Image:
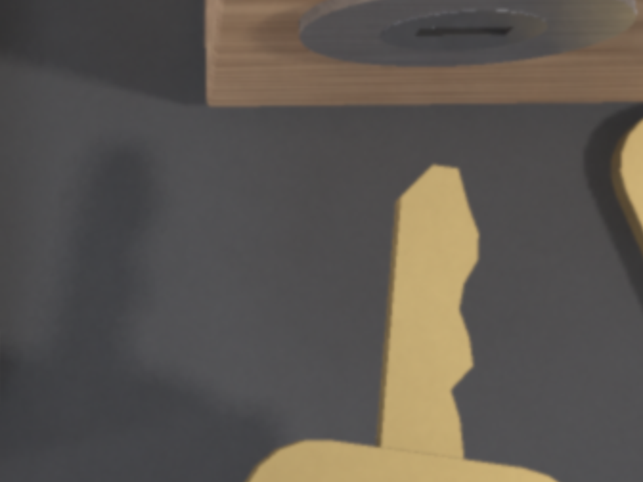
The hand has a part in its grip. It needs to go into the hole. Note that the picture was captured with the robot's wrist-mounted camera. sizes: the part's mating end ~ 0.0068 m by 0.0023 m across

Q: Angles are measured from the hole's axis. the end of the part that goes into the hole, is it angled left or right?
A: right
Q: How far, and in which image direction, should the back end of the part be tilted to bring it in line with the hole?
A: 7° to the right
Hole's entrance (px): [462, 31]
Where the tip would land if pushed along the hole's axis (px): [435, 55]
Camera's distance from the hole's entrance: 10.6 cm
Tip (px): [442, 169]
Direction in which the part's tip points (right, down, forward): [0.14, -0.95, 0.28]
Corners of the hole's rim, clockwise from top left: [419, 27], [513, 26], [504, 35], [413, 36]
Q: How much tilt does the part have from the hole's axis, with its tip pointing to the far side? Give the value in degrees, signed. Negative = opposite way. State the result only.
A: 5
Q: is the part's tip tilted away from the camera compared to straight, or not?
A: yes
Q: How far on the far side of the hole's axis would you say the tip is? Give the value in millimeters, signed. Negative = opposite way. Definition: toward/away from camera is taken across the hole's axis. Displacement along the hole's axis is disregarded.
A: 7.8
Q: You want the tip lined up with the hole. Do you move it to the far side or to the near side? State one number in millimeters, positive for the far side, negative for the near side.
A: -7.8
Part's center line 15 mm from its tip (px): [428, 353]
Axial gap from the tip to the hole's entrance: 9.7 mm
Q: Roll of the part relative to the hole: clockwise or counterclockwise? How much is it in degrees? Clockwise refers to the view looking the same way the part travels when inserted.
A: Clockwise, 2°
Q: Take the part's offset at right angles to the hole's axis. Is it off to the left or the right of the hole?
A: left
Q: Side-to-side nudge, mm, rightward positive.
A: 2.3 mm
